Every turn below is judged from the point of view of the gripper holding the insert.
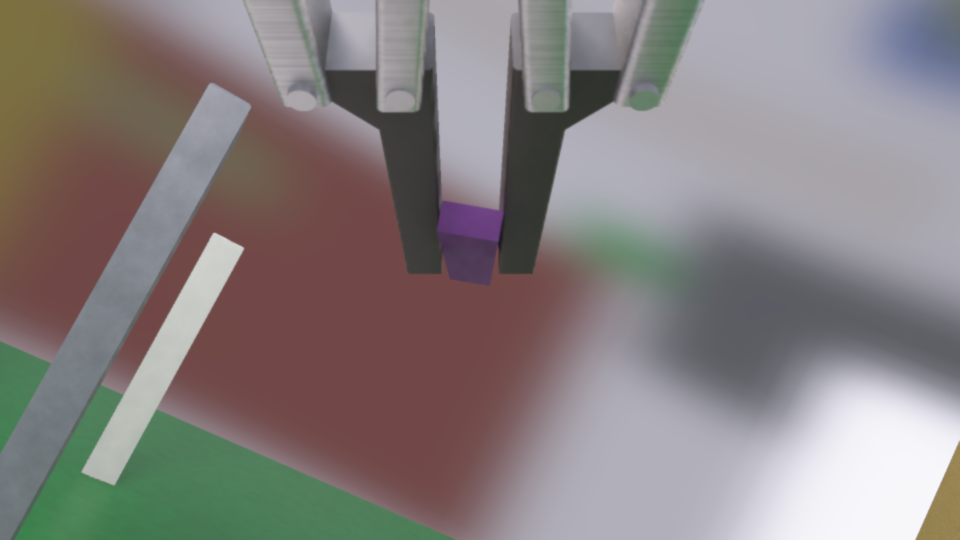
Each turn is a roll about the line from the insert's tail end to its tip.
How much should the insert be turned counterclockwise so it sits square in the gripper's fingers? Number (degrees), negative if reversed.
10
